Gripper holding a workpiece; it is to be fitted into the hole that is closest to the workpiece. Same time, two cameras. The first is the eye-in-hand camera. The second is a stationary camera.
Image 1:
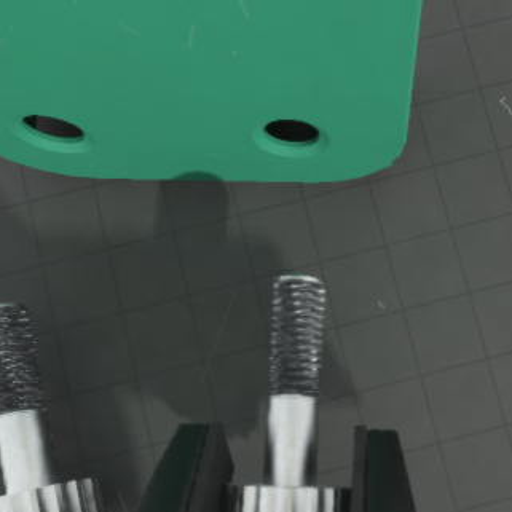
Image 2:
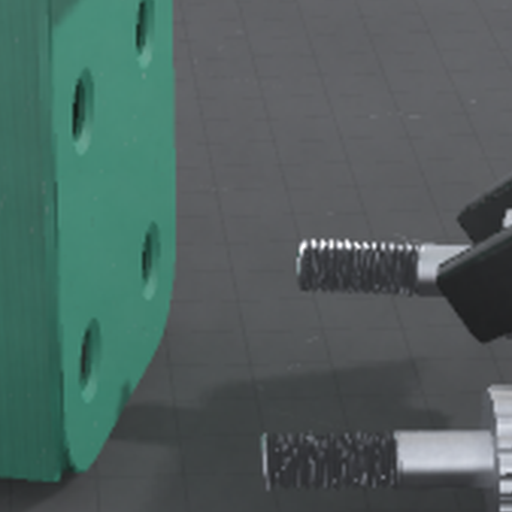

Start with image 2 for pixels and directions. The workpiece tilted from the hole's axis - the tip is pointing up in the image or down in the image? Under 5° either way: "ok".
ok
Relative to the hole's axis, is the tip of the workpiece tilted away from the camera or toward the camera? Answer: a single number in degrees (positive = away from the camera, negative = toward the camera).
2
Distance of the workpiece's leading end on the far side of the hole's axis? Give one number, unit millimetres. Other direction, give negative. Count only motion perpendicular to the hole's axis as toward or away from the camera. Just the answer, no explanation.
1.8
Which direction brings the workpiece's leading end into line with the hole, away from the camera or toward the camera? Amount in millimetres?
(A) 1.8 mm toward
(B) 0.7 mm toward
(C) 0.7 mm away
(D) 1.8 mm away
A
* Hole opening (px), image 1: (291, 139)
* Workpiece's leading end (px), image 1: (299, 282)
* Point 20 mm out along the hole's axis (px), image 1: (286, 264)
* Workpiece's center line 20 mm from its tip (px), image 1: (293, 413)
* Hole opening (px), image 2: (151, 260)
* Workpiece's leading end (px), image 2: (302, 265)
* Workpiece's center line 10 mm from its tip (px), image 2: (368, 268)
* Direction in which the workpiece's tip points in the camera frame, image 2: [-0.94, -0.01, 0.35]
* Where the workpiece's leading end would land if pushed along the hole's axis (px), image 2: (154, 254)
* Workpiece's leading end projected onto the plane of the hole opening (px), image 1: (304, 139)
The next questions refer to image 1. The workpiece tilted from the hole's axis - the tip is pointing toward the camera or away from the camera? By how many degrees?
3° away
